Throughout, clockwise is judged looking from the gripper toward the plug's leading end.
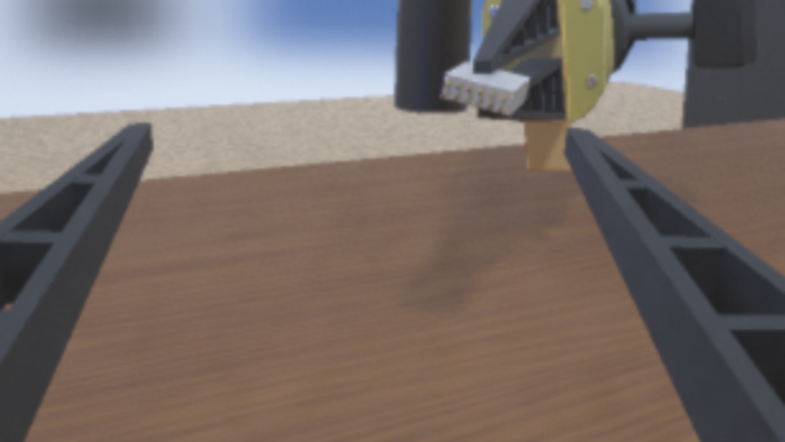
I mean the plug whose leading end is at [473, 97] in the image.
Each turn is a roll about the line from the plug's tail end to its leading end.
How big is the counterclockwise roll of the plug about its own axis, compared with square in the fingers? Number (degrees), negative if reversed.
17
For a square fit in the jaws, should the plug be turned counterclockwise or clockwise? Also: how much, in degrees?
Clockwise, 17°
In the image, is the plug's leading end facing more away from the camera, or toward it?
Toward
